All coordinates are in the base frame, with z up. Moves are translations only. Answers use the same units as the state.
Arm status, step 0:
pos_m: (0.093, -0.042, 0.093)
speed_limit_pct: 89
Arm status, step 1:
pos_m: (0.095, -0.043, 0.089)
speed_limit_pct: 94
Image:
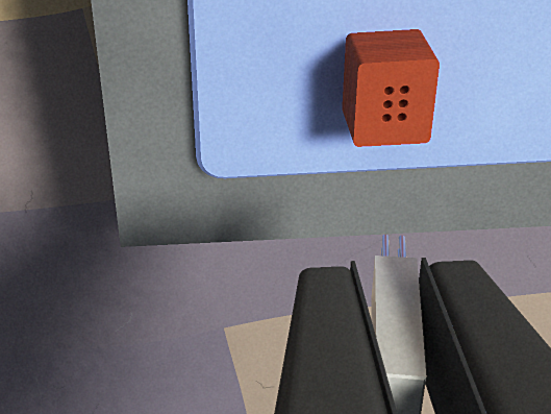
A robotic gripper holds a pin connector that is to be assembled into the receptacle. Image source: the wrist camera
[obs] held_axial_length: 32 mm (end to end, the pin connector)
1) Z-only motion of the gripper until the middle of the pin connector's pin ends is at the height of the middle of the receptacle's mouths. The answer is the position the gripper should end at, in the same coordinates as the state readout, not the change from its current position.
(0.095, -0.043, 0.070)

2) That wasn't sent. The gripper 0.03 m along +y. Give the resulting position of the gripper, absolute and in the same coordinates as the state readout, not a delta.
(0.095, -0.013, 0.089)

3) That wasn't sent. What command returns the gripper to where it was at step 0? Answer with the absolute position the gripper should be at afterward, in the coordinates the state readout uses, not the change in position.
(0.093, -0.042, 0.093)
